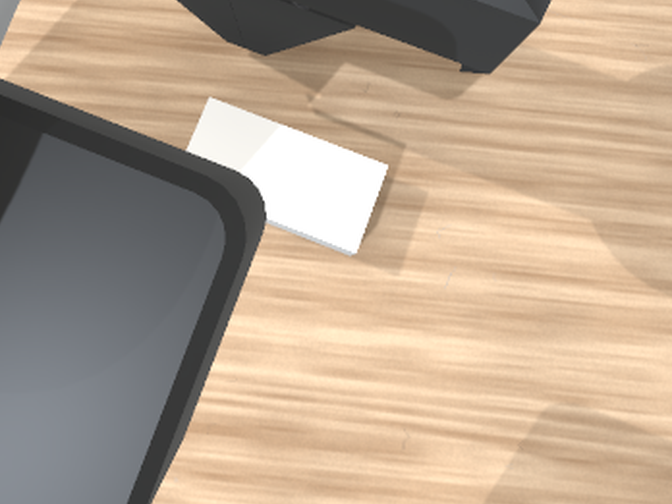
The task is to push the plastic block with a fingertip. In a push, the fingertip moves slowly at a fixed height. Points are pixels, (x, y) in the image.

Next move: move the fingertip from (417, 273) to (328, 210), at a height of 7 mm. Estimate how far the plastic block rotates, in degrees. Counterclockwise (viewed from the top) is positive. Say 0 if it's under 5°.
0
